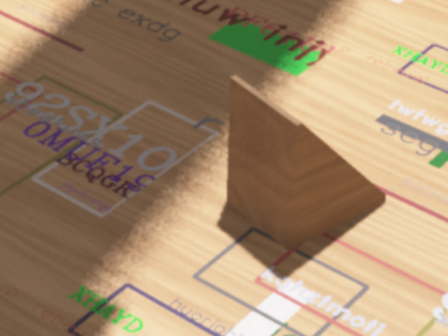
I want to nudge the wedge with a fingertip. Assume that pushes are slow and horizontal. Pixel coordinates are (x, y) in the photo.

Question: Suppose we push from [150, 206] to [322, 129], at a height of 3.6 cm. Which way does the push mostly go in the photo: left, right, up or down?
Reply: right

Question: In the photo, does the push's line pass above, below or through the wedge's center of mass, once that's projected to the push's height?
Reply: Below it

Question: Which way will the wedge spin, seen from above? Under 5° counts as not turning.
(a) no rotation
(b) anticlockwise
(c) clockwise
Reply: b
